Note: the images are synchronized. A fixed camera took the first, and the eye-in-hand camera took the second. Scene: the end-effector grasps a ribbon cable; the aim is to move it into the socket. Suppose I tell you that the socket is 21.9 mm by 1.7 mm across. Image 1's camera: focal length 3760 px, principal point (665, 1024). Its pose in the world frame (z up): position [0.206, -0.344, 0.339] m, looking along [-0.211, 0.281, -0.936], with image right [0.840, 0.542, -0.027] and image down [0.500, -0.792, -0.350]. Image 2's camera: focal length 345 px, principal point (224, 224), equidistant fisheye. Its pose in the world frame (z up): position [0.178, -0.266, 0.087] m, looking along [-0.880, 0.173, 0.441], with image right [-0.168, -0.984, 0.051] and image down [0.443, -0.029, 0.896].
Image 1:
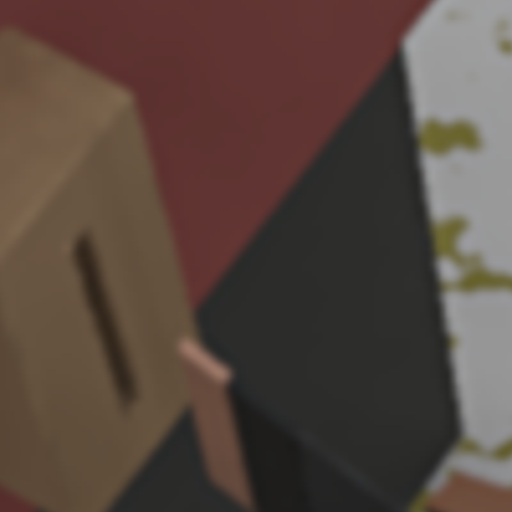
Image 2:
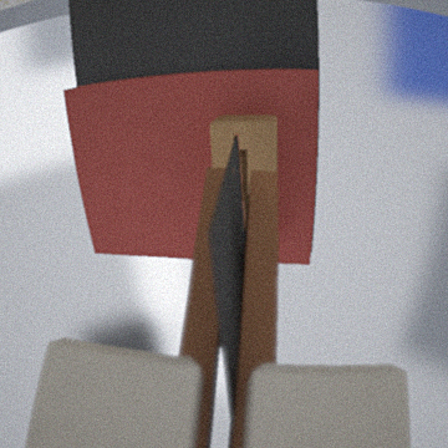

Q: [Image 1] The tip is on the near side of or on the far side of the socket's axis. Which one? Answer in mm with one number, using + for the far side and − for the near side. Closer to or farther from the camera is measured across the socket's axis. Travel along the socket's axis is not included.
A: 5.3
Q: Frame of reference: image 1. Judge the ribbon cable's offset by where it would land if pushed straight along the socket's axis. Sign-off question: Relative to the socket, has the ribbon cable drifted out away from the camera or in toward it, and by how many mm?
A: Out away from the camera, 5.3 mm
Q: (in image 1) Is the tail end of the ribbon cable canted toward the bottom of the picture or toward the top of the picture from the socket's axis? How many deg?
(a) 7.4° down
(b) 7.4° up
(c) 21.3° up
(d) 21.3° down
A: a
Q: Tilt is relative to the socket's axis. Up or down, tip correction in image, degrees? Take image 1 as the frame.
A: Down 7.4°
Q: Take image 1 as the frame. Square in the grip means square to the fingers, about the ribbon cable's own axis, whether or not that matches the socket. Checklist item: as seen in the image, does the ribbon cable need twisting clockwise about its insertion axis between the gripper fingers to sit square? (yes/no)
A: Yes
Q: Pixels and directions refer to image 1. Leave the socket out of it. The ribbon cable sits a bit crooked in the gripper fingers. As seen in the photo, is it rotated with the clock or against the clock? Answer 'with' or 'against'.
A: against
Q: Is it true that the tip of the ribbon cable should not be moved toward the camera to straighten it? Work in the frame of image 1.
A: Yes
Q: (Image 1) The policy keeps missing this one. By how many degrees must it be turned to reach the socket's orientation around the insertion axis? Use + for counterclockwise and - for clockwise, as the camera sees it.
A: -2.4°
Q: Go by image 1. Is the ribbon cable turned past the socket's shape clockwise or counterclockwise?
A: counterclockwise
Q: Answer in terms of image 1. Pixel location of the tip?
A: (198, 411)
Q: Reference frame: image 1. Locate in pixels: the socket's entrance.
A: (108, 326)
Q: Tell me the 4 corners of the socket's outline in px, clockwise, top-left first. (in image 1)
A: (88, 229), (141, 399), (127, 417), (73, 248)
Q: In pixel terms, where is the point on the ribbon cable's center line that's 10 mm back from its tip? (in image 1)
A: (309, 496)
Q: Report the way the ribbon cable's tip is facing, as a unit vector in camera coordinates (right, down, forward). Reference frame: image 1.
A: [-0.78, -0.61, 0.16]
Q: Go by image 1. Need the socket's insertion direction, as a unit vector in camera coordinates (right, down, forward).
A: [-0.84, -0.50, 0.21]
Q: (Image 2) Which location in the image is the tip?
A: (240, 179)
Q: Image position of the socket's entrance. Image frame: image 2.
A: (244, 192)
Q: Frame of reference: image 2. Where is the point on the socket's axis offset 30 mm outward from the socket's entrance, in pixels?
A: (224, 254)
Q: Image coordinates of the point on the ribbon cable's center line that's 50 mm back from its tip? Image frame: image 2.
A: (228, 311)
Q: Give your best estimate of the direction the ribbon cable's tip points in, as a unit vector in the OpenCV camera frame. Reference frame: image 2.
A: [0.07, -0.37, 0.93]
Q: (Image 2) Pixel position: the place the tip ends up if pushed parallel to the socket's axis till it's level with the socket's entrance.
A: (243, 170)
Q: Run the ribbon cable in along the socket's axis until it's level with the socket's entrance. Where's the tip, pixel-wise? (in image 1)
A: (123, 368)
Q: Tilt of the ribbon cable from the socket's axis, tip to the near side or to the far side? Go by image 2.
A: Far side
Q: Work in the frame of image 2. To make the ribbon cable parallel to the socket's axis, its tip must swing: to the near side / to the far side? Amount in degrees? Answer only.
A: Near side, 6.5°
